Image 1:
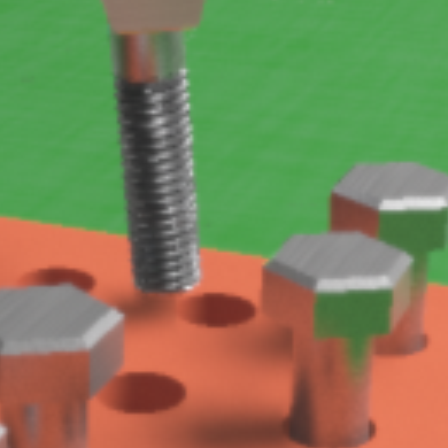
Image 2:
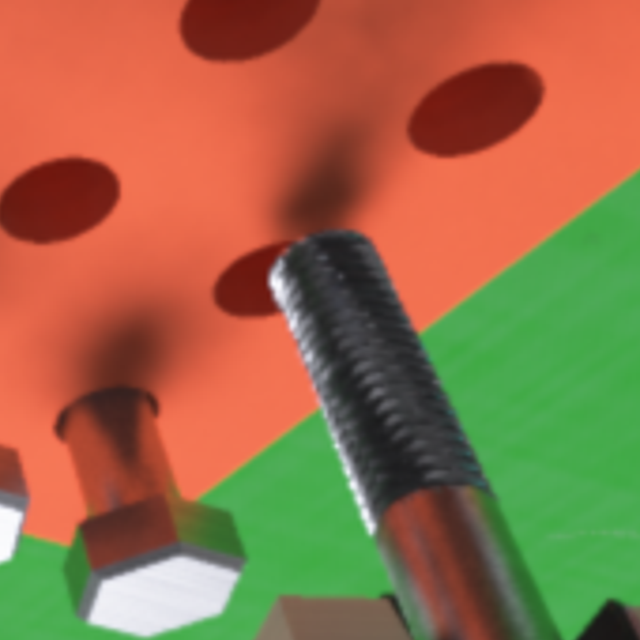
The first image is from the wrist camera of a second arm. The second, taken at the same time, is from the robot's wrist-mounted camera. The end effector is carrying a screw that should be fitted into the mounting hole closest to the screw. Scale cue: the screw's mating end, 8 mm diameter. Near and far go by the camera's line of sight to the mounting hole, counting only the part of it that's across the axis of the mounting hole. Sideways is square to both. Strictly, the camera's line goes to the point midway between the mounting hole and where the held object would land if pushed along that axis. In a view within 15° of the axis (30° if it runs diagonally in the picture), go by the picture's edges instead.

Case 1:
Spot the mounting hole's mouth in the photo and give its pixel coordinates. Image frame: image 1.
[215, 309]

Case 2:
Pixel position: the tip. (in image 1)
[167, 281]

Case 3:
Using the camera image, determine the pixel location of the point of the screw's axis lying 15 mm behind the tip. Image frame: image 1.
[156, 156]

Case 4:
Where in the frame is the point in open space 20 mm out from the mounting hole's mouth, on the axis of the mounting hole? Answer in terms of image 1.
[218, 138]

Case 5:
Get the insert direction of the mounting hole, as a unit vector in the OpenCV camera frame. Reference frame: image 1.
[-0.02, 0.88, 0.48]

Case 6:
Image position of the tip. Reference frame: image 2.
[323, 264]

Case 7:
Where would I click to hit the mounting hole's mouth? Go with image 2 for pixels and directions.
[272, 280]

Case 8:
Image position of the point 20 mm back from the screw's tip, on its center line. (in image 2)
[410, 465]

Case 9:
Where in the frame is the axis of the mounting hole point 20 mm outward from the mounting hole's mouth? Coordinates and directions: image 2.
[359, 487]

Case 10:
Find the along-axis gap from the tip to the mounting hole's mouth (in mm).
3.2 mm

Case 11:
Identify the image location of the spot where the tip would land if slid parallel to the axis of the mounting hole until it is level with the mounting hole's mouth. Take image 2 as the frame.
[309, 233]

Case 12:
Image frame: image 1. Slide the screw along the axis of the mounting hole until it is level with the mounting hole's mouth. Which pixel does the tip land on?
[167, 307]

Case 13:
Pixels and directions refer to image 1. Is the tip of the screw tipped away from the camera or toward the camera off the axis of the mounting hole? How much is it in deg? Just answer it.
away, 4°

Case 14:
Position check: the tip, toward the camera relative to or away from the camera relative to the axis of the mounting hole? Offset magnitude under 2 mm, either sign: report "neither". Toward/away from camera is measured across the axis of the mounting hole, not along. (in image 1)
neither
